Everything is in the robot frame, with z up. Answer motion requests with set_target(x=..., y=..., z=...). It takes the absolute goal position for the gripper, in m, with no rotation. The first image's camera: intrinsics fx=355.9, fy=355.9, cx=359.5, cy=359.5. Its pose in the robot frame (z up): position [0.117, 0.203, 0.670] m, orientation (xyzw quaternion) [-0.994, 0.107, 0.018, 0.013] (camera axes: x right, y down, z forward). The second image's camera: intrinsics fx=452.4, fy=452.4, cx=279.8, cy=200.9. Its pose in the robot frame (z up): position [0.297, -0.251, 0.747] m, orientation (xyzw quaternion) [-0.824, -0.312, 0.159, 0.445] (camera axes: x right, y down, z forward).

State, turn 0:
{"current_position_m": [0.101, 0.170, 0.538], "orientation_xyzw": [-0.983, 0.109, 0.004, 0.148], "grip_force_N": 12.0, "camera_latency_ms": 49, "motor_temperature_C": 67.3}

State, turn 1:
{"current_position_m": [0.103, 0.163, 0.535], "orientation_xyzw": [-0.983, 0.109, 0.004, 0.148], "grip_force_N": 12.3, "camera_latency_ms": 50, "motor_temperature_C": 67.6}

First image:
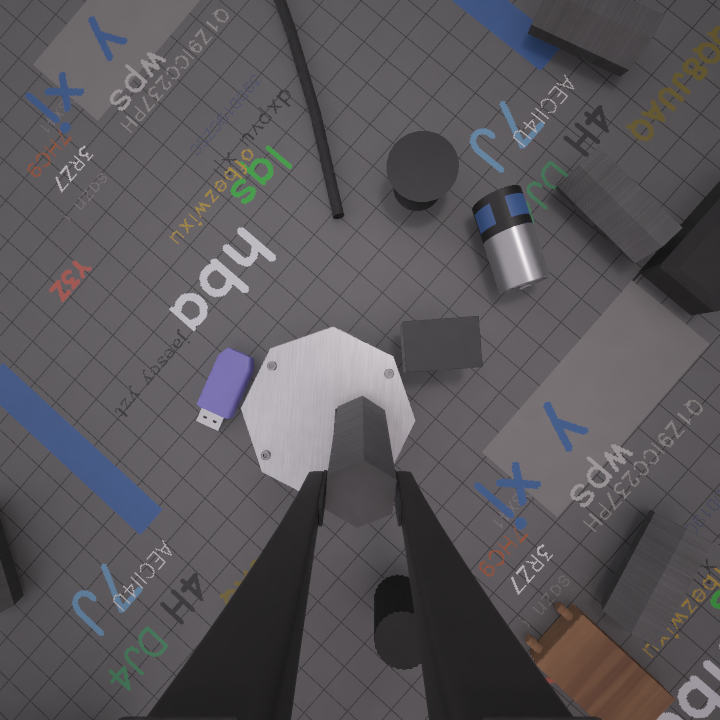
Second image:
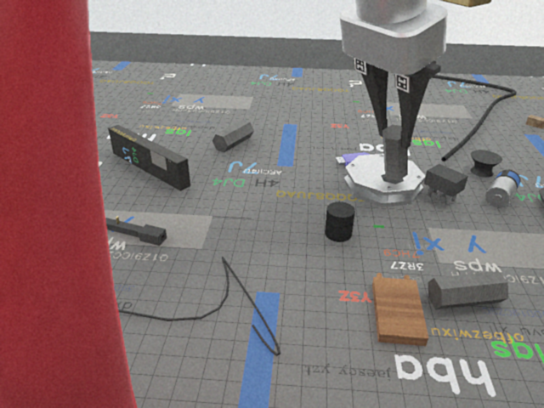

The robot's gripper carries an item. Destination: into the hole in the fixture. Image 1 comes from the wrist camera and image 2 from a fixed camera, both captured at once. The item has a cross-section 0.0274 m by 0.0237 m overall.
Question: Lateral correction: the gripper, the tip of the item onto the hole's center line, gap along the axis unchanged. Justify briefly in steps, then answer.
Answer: Now at [0.103, 0.163, 0.535]
Move by [-0.002, -0.002, 0.000]
x: 0.103 - 0.002 = 0.101
y: 0.163 - 0.002 = 0.161
z: 0.535 + 0.000 = 0.535
Answer: set_target(x=0.101, y=0.161, z=0.535)

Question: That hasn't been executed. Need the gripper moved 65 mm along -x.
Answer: set_target(x=0.038, y=0.163, z=0.535)
